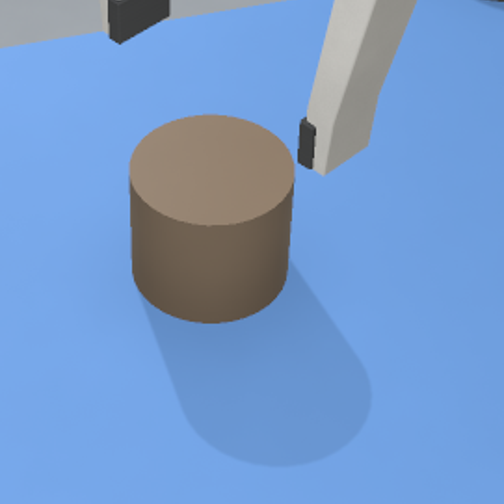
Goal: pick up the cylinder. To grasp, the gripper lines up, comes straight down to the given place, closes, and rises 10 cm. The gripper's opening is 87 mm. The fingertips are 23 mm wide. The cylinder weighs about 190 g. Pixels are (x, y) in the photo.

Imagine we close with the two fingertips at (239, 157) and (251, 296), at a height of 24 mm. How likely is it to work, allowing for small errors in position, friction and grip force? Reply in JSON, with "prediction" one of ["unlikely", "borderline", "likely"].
{"prediction": "likely"}
